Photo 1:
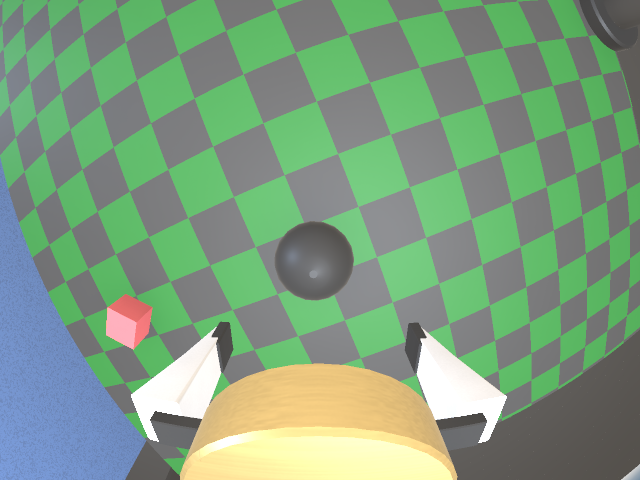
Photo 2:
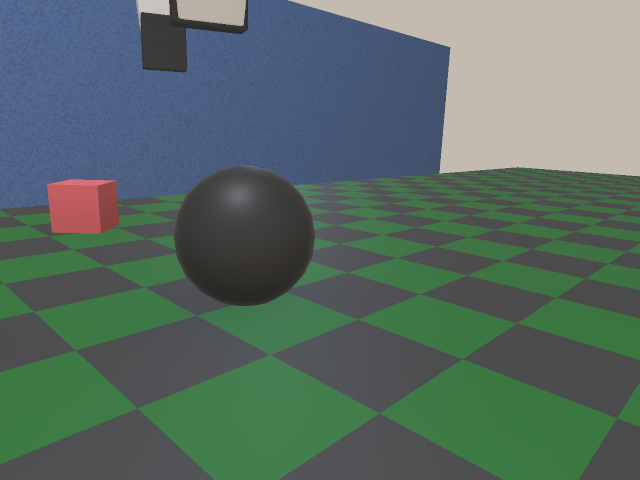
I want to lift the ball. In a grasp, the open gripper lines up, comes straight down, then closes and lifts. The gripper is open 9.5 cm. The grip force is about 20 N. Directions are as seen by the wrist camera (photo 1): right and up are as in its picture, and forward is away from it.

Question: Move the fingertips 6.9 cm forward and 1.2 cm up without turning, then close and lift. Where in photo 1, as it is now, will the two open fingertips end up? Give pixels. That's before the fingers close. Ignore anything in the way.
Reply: (255, 294) and (382, 295)

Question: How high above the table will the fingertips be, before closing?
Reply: 2.4 cm

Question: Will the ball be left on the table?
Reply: Yes

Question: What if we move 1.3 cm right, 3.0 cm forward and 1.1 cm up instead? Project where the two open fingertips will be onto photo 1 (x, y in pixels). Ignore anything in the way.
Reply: (263, 306) and (413, 305)

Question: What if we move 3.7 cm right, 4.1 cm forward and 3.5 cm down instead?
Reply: (303, 367) and (437, 362)
